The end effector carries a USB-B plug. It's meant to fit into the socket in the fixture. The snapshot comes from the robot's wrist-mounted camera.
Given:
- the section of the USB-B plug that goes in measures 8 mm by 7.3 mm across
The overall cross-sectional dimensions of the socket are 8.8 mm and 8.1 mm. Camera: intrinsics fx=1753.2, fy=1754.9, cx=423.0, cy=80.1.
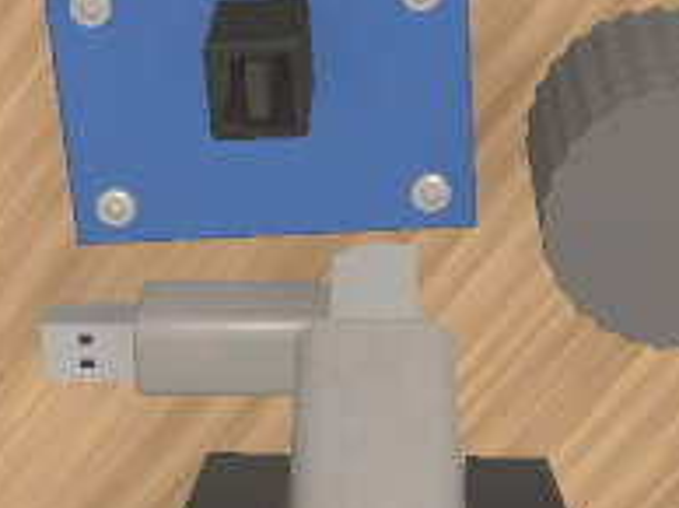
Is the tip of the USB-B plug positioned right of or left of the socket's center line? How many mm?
Right, 13.4 mm
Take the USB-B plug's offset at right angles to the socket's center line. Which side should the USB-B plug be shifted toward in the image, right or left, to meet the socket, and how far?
Left, 13.4 mm
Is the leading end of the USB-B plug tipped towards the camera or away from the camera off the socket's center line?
Towards
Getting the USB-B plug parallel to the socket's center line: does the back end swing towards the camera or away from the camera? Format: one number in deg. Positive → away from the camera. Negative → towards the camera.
-10.1
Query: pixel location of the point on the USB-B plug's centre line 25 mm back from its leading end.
(375, 480)
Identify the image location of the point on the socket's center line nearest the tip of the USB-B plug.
(225, 251)
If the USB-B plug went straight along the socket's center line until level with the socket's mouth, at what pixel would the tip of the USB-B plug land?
(377, 115)
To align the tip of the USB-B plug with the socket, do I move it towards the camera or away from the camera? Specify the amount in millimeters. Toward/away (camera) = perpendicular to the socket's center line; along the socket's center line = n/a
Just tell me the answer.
Towards, 1.1 mm
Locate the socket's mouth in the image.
(256, 92)
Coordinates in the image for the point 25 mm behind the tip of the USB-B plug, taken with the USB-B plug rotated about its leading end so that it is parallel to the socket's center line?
(368, 435)
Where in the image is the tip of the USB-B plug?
(372, 277)
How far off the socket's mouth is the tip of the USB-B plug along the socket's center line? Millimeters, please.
36.6 mm
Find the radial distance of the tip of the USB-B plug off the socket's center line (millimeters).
13.5 mm
